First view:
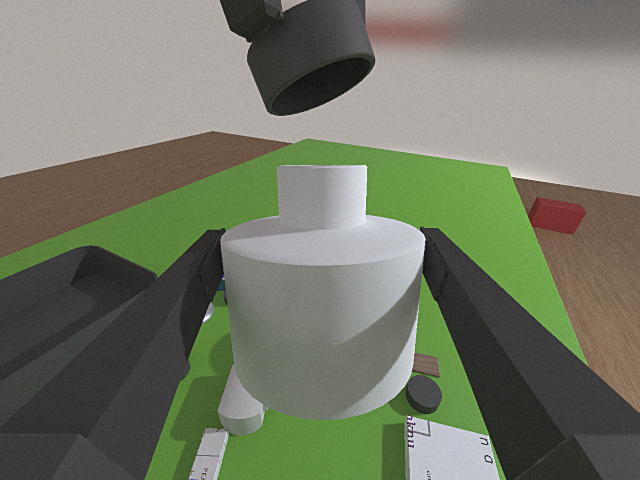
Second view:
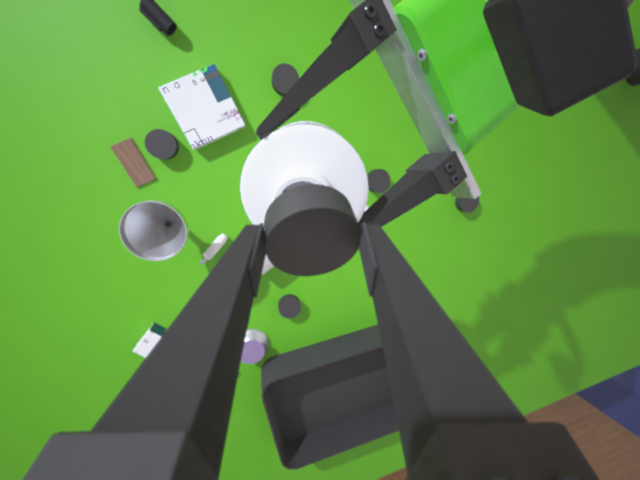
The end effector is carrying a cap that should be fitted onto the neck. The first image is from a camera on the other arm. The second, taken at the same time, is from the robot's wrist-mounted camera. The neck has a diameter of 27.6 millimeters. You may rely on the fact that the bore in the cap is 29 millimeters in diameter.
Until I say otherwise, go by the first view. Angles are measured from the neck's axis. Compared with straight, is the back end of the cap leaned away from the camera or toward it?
Away from the camera

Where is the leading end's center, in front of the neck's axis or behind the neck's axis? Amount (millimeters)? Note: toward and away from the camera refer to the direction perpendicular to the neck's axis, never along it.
in front, 3.0 mm
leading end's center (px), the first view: (320, 89)
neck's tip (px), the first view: (321, 165)
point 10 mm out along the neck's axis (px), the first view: (321, 130)
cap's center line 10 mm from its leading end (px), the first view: (306, 52)
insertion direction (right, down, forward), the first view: [0.01, 0.96, 0.27]
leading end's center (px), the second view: (309, 221)
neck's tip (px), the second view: (303, 207)
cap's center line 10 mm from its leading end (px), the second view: (313, 240)
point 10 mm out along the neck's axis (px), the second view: (302, 215)
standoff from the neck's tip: 20.4 mm
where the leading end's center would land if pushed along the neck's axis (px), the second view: (309, 203)
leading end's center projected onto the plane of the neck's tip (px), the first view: (321, 165)

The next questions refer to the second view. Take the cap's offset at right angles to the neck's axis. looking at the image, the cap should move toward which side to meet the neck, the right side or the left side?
the left side
